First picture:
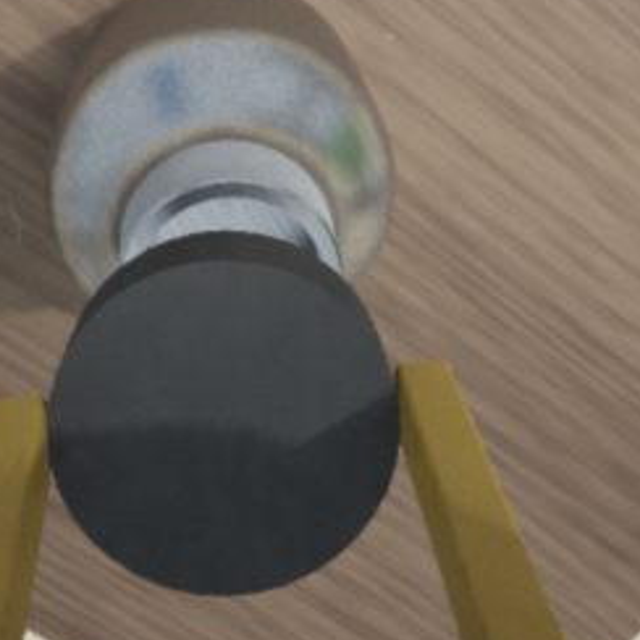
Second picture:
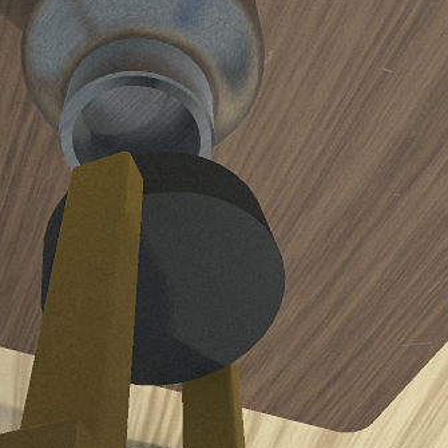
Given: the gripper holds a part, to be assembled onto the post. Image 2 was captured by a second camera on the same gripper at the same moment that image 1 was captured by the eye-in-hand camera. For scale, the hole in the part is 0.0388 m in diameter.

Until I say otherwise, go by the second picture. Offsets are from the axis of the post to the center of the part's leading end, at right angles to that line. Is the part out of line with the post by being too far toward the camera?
Yes

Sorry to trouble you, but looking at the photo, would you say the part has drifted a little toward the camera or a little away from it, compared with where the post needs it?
toward

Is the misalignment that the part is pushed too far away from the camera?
No

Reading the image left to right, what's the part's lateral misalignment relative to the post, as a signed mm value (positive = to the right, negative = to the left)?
+5.6 mm

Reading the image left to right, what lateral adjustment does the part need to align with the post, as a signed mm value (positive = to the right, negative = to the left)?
-5.6 mm

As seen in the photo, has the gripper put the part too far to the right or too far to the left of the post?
It has put it too far to the right.

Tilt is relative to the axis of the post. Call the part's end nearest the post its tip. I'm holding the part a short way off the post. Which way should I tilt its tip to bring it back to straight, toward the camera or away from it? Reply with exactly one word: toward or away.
toward

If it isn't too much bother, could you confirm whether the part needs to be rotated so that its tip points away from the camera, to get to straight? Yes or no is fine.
No

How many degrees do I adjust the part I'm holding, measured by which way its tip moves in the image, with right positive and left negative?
7°
